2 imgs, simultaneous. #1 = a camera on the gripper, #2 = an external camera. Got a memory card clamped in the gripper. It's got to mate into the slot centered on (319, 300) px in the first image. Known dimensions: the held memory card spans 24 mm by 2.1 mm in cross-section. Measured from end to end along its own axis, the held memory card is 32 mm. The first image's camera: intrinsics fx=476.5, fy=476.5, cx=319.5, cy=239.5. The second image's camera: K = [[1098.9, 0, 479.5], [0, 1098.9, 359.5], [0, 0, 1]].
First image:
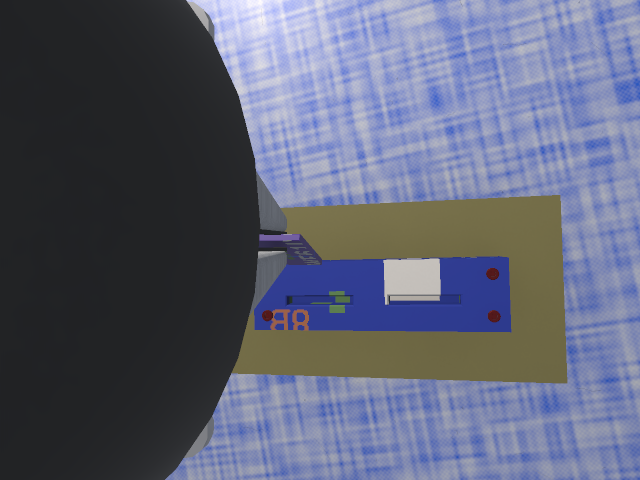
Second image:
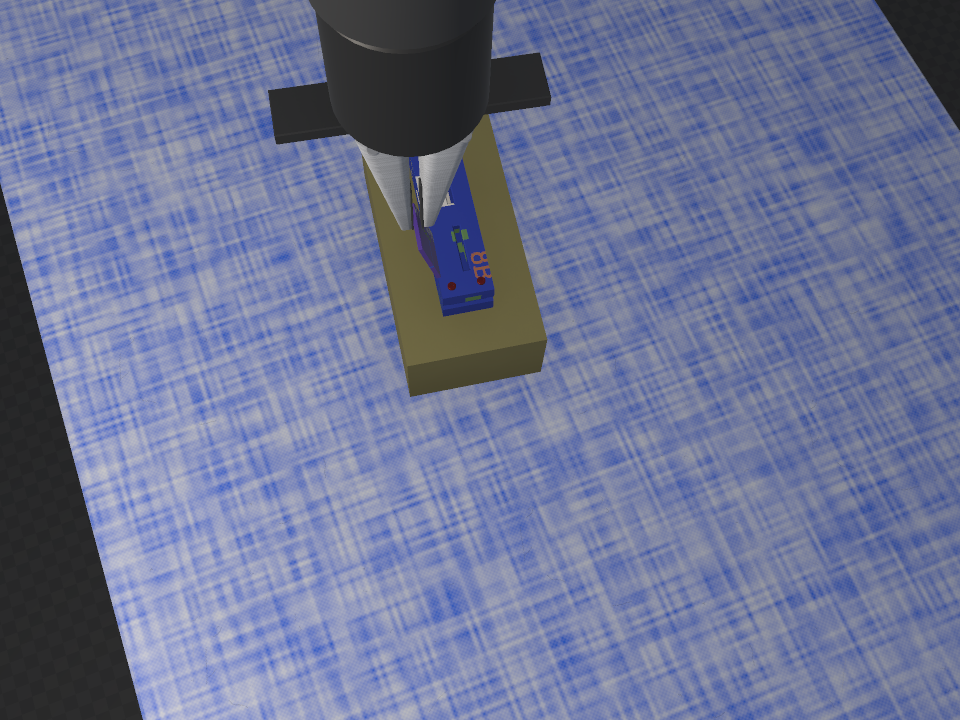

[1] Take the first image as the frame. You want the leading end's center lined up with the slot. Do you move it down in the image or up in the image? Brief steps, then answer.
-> Leading end at (288,261), slot at (319,300)
Gap along the axis ≈ 11.7 mm
Pushed straight in, it lands at (297,260)
Its miss has a component of 39.5 px up in the image
Scale that way ≈ 2.68 px/mm
Offset = 39.5 / 2.68 = 14.7 mm
=> Down

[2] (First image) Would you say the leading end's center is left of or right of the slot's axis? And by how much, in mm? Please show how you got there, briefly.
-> Leading end at (288,261), slot at (319,300)
Gap along the axis ≈ 11.7 mm
Pushed straight in, it lands at (297,260)
Its miss has a component of 22.1 px left
Scale that way ≈ 2.6 px/mm
Offset = 22.1 / 2.6 = 8.5 mm
=> Left, 8.5 mm

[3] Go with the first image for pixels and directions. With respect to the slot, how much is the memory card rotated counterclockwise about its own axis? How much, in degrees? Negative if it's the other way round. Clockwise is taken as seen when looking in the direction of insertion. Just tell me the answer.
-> -2

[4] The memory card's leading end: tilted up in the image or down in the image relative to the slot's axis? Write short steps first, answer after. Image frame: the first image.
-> Leading end at (288,261)
30 mm back along its center line: (261,239)
If it were straight, that would be at (260,265)
The difference has a component of 25.9 px up in the image
At about 3.44 px/mm, that's 25.9 / 3.44 = 7.5 mm
Its tail end leans asin(7.5 / 30) = 14° that way, so its leading end points down in the image
=> Down
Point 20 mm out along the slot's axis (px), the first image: (306,307)
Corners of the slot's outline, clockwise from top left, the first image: (286,296), (352,296), (352,305), (286,305)
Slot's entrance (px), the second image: (461,247)
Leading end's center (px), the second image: (434,255)
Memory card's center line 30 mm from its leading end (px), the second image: (417,228)
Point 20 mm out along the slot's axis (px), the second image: (462,227)
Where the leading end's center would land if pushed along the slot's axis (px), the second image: (434,267)
